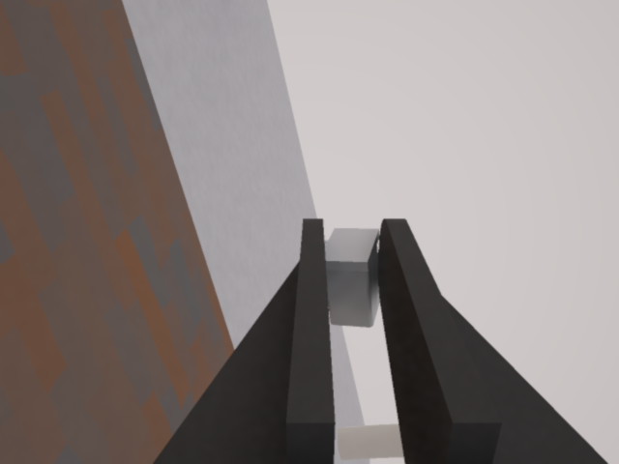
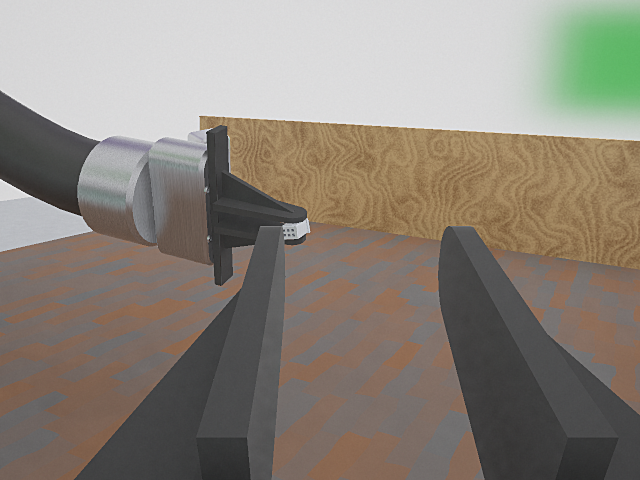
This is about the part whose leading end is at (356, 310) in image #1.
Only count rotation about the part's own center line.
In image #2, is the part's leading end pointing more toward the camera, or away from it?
toward
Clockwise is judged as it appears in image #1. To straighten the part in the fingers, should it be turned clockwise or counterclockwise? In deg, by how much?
counterclockwise, 15.8 degrees
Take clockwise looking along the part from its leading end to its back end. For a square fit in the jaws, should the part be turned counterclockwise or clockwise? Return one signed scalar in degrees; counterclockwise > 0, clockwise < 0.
-15.8
